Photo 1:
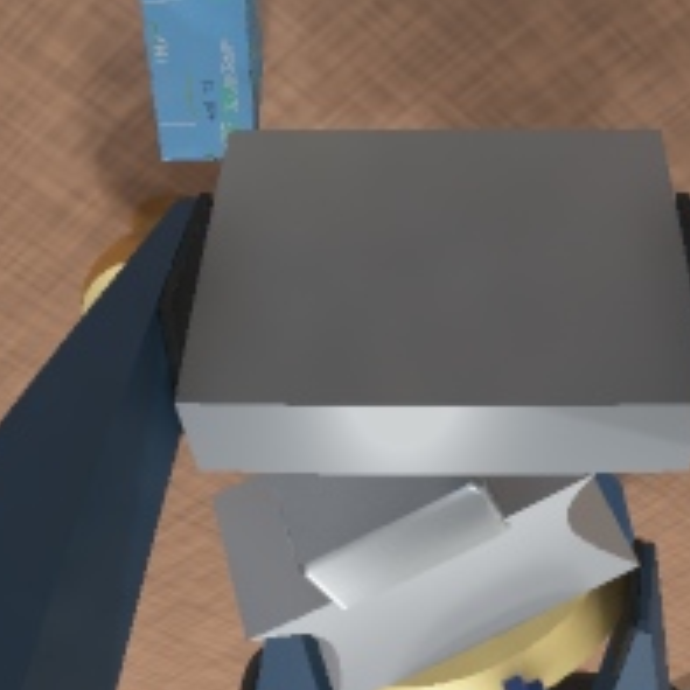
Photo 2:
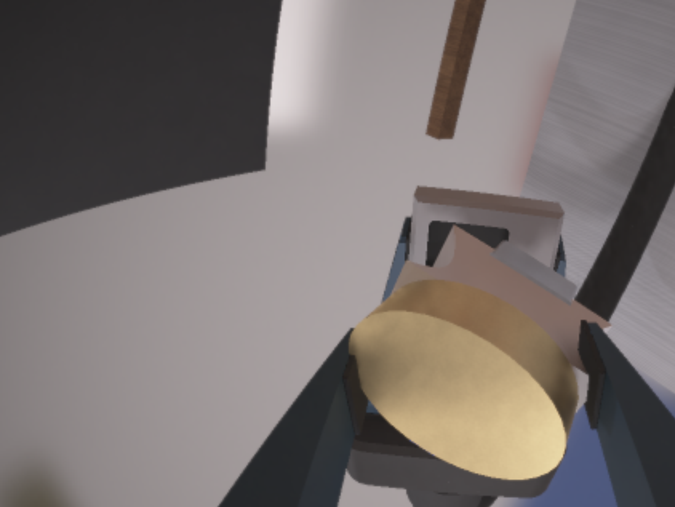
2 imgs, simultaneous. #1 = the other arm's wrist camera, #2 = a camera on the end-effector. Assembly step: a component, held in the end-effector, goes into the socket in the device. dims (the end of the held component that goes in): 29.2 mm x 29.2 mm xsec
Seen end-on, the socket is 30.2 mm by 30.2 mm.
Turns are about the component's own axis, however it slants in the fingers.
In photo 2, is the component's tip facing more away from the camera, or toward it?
Away
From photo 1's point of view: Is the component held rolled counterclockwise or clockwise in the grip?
Counterclockwise
